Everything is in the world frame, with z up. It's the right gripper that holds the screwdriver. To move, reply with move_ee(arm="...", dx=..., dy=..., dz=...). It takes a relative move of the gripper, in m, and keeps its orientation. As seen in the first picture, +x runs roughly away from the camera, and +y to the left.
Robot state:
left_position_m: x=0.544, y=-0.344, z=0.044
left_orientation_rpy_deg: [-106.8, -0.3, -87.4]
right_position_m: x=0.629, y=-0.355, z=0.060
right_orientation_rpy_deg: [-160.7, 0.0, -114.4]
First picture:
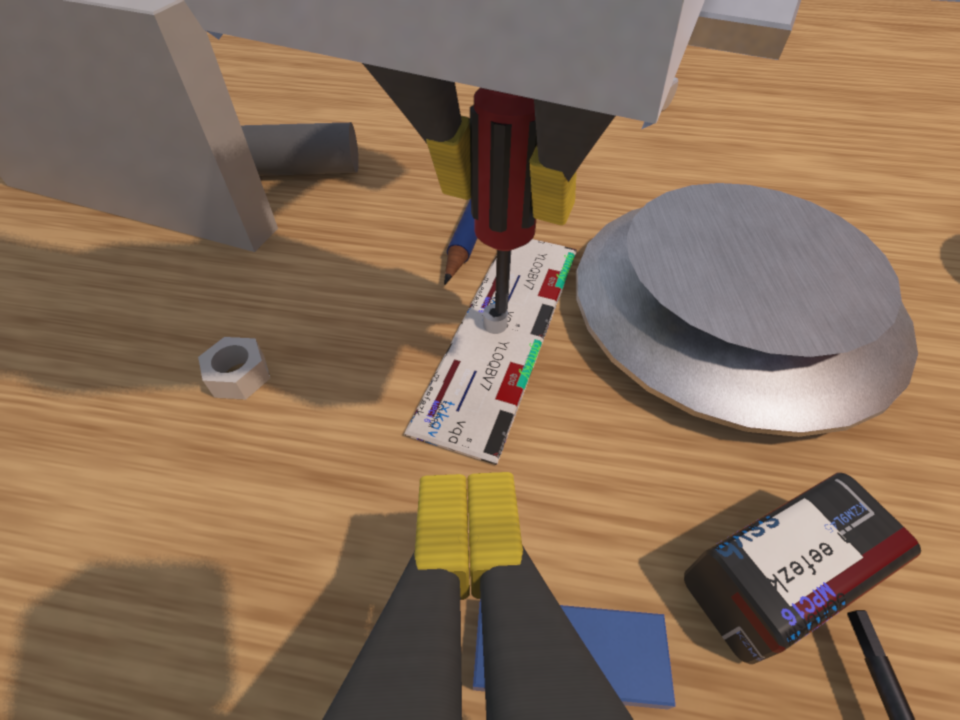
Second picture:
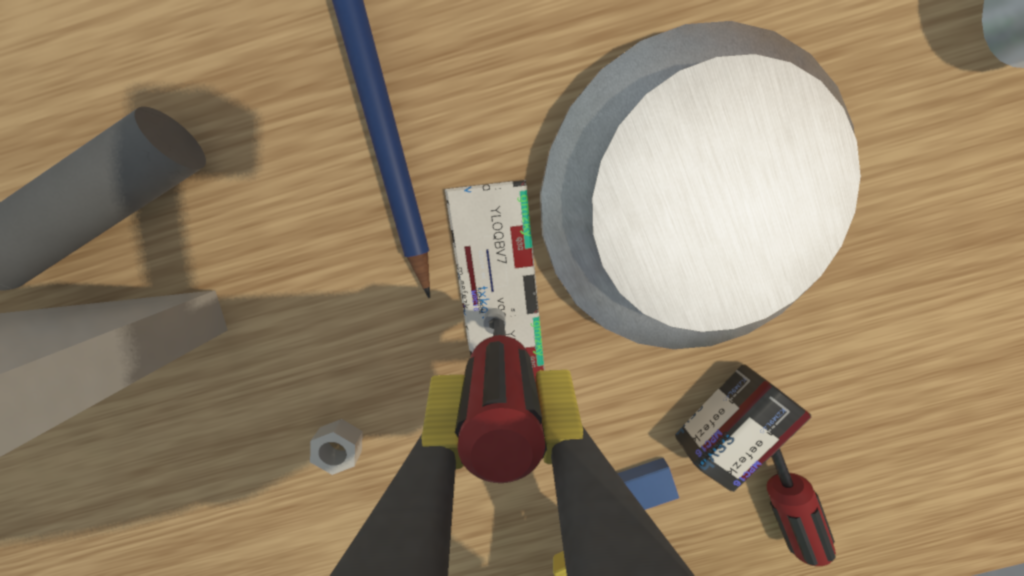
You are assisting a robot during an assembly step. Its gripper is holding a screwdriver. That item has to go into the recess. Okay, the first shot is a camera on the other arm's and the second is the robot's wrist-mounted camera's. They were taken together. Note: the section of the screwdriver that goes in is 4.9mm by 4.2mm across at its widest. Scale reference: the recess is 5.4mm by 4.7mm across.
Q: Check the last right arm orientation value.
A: [-160.7, 0.0, -114.4]
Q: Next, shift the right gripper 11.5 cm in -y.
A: move_ee(arm="right", dx=0.000, dy=-0.115, dz=0.000)
